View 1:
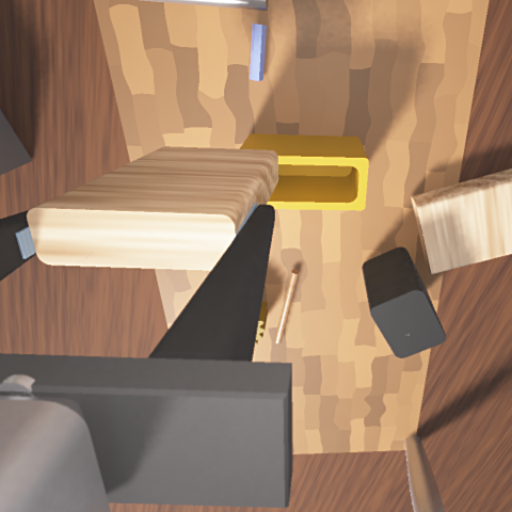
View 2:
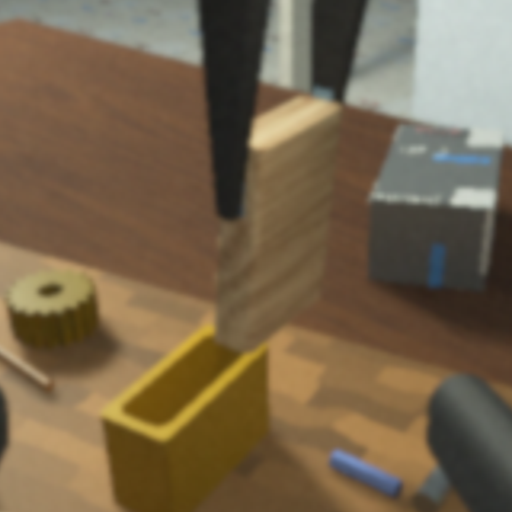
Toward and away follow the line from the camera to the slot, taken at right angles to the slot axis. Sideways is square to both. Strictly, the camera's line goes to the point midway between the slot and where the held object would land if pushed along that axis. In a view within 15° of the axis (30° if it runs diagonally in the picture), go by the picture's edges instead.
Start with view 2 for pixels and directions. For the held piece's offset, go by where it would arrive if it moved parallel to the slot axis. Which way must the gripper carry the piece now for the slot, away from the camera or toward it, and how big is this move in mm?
Toward the camera, 25.2 mm.
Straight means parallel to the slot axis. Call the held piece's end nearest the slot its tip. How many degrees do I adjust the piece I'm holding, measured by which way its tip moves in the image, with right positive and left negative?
5°
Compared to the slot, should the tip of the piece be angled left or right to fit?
Right.
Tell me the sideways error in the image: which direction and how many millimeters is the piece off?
Right, 33.0 mm
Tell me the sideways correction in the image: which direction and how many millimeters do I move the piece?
Left, 33.0 mm
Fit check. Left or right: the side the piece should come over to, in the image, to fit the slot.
Left
